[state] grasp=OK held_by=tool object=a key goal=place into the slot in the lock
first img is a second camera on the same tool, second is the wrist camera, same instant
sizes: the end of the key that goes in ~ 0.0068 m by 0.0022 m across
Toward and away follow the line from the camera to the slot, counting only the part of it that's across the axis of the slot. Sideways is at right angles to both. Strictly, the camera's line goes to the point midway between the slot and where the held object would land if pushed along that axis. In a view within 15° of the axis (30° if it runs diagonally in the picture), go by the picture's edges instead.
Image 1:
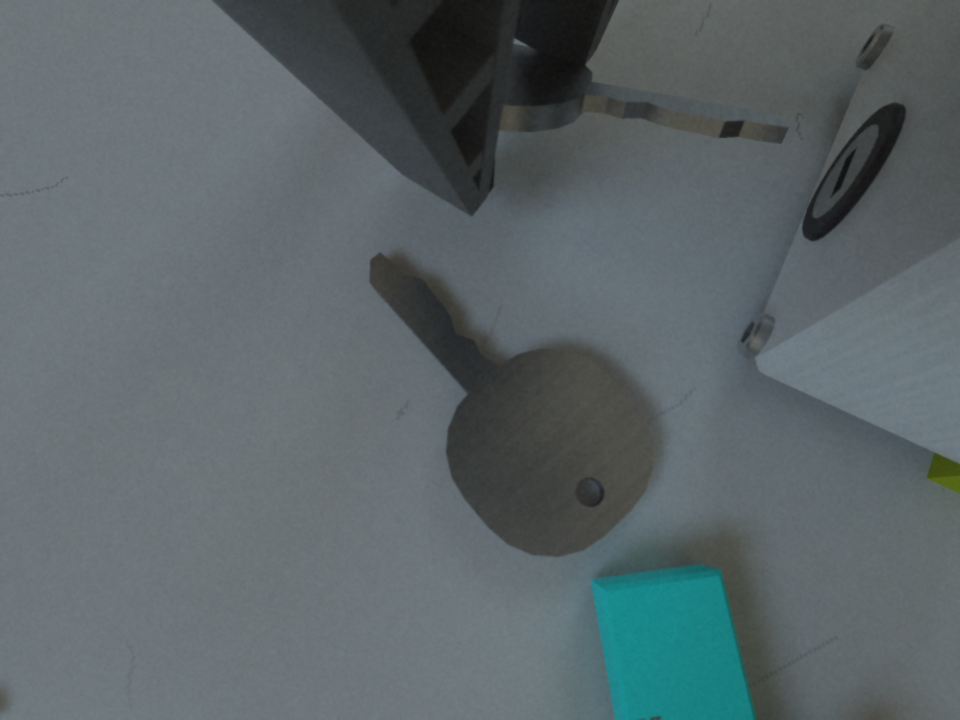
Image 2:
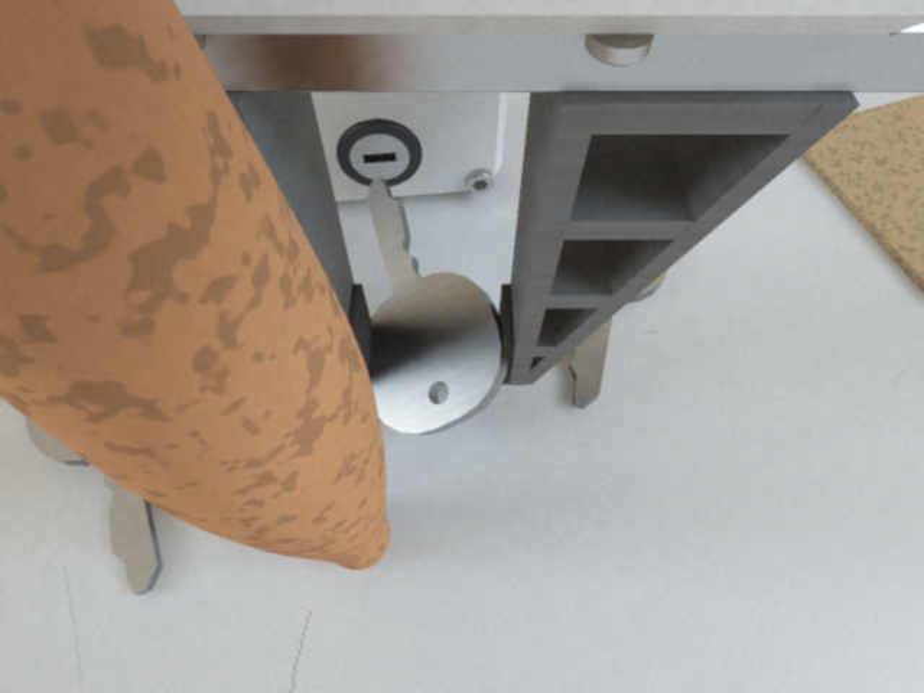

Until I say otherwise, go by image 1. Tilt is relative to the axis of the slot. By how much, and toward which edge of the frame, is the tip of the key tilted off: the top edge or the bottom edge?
10.0° toward the top edge
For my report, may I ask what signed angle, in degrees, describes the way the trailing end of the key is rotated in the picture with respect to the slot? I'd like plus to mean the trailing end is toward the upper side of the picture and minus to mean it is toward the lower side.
-10.0°
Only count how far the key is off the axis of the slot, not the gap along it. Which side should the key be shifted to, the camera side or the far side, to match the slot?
The far side, 1.6 mm.
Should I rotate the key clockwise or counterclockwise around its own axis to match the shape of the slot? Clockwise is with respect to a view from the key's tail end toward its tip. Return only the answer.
clockwise
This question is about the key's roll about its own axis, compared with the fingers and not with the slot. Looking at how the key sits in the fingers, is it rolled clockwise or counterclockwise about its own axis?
counterclockwise
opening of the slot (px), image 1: [843, 173]
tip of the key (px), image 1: [784, 132]
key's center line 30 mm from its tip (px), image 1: [564, 92]
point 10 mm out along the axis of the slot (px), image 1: [771, 144]
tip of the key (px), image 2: [379, 181]
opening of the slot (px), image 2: [379, 157]
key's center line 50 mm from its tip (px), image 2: [445, 402]
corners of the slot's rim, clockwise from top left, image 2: [362, 154], [395, 152], [396, 161], [364, 163]
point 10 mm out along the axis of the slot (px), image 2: [381, 191]
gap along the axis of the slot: 9.6 mm
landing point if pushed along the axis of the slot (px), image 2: [377, 149]
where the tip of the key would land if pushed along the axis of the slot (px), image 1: [855, 160]
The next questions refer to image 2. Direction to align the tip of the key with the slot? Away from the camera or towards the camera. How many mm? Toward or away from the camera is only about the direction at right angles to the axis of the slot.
away, 2.4 mm
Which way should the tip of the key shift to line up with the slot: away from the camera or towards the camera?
away
